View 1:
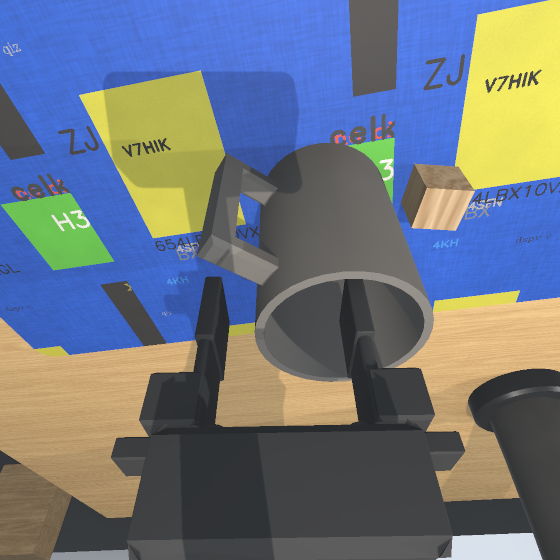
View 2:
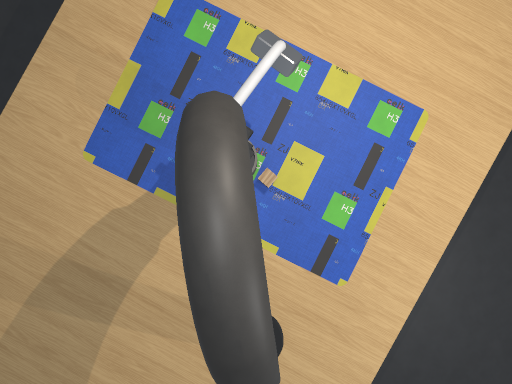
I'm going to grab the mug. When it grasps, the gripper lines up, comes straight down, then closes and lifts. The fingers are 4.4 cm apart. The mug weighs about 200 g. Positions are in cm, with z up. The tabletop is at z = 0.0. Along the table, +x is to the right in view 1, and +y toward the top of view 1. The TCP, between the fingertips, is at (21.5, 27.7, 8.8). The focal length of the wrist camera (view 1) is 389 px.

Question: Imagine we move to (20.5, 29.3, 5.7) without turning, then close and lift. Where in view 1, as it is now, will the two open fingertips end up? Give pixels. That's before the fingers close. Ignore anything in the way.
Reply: (204, 220) and (311, 217)

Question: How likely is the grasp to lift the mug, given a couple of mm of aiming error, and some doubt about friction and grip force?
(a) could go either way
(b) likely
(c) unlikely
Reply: c
